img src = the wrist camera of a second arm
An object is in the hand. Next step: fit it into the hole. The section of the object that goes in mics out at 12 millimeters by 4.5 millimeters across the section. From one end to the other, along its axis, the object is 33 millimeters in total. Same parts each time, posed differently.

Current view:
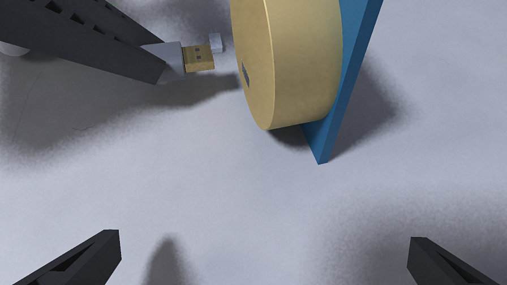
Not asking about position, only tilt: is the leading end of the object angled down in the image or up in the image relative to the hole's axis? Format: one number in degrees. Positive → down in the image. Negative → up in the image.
2
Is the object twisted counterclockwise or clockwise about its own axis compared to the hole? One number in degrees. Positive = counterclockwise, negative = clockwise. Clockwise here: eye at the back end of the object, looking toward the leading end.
1
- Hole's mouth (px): (245, 73)
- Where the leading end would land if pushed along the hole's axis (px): (237, 52)
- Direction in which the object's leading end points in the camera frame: [0.97, -0.16, 0.16]

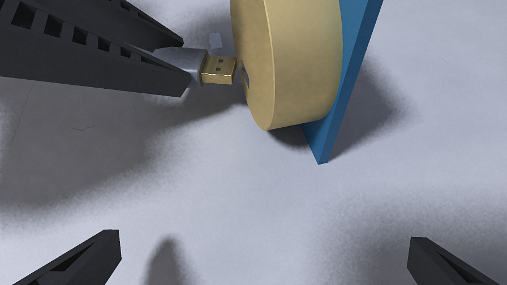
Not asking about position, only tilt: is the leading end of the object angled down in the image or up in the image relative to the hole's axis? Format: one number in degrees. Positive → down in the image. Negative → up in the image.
13
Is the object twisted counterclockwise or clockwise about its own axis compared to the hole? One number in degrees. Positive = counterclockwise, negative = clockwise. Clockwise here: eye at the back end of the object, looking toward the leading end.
2
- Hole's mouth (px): (245, 73)
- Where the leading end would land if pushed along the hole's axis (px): (245, 68)
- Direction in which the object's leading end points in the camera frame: [0.99, 0.09, -0.09]

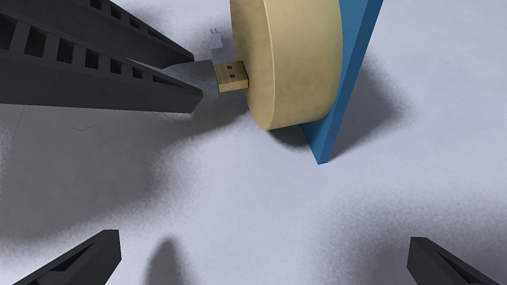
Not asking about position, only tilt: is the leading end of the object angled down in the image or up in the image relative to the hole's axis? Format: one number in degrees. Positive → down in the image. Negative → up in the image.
0
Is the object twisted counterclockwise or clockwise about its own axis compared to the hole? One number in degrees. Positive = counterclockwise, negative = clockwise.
0
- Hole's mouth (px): (245, 73)
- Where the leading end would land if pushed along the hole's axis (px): (245, 73)
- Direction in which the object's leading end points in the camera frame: [0.97, -0.20, 0.16]

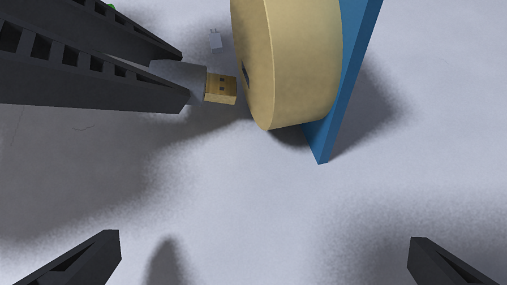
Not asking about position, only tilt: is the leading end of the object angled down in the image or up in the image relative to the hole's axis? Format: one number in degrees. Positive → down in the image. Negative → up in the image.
18
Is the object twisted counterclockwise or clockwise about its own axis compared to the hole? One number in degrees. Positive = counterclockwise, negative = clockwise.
1
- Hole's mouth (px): (245, 73)
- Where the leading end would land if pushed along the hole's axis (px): (249, 88)
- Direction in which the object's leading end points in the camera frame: [0.97, 0.12, 0.20]

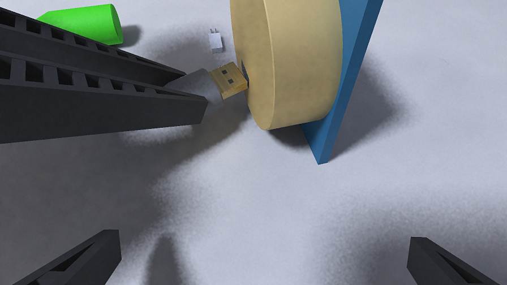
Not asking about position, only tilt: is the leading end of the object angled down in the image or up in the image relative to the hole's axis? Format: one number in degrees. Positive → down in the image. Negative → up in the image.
-14
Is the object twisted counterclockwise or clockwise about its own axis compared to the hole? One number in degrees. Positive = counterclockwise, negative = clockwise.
-9
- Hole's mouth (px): (245, 73)
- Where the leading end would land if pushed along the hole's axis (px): (245, 73)
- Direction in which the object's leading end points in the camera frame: [0.86, -0.45, 0.23]

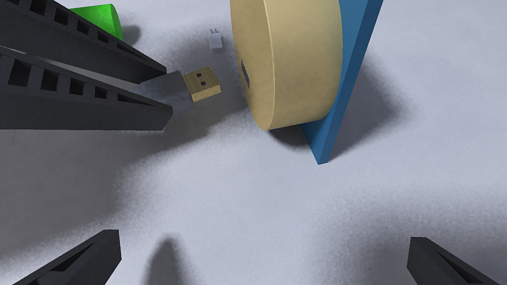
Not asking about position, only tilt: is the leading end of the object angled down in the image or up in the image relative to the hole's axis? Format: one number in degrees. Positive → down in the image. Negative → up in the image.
-10
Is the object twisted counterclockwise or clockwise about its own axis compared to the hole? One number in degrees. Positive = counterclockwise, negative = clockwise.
0
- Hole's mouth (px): (245, 73)
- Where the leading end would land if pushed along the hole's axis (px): (245, 73)
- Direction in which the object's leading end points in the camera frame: [0.91, -0.37, 0.19]

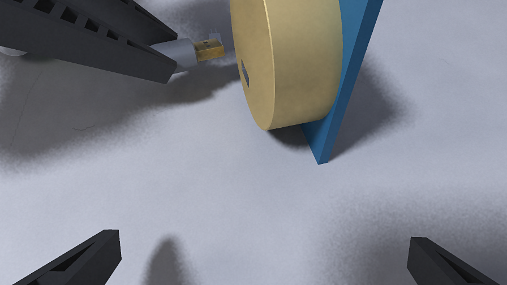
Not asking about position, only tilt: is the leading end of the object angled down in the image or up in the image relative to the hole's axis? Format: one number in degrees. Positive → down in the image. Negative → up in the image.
-4
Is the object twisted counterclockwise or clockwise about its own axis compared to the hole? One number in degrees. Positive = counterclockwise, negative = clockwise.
17
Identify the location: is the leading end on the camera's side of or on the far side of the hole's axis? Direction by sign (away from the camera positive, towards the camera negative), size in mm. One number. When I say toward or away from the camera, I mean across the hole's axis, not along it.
16.2
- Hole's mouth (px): (245, 73)
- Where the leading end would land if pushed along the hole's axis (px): (234, 44)
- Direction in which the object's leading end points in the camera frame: [0.93, -0.28, 0.23]

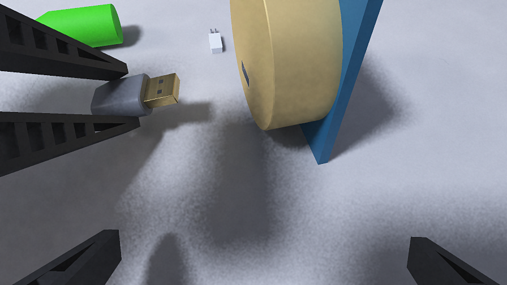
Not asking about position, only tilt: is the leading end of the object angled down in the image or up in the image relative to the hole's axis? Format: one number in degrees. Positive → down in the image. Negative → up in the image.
-3
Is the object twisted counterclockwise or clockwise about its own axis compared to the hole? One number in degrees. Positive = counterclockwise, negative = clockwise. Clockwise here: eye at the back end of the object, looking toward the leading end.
-2
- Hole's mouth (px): (245, 73)
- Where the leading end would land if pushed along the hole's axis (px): (246, 75)
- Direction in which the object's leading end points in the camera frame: [0.97, -0.17, -0.16]
